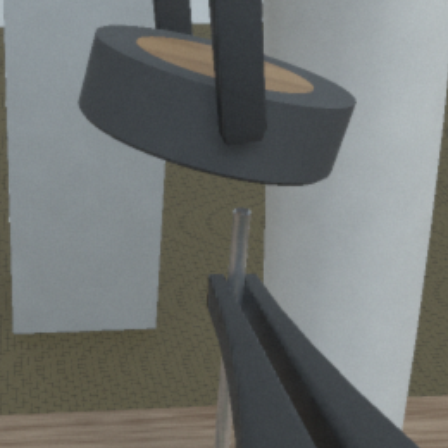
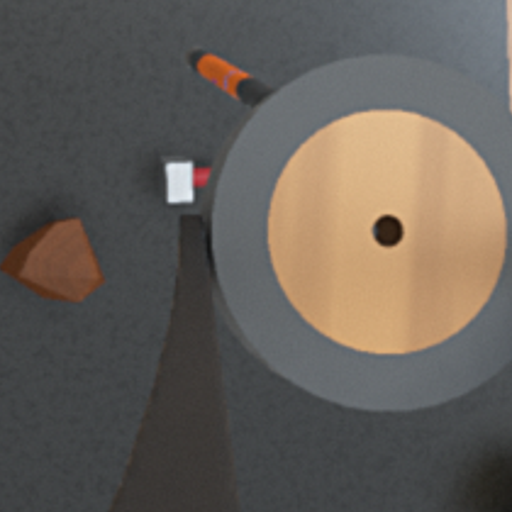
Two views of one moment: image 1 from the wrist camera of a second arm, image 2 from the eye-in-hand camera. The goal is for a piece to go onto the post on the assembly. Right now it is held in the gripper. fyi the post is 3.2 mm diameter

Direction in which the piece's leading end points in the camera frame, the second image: [-0.08, 0.08, 0.99]
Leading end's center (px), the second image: [361, 231]
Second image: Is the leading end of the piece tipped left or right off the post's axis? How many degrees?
2° right
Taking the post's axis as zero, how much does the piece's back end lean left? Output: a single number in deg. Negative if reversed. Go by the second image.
2
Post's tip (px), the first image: [242, 210]
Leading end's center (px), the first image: [202, 136]
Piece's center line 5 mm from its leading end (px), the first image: [210, 110]
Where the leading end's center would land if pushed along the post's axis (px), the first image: [198, 199]
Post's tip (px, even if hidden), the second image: [373, 166]
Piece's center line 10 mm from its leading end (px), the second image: [380, 231]
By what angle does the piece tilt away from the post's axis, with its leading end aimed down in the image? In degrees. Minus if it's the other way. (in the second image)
13
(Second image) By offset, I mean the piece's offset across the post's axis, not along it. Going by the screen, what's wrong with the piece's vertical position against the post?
It's low
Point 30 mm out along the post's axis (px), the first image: [256, 49]
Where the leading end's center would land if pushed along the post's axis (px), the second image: [337, 212]
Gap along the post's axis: 13 mm
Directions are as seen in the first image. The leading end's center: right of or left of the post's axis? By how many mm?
8 mm left
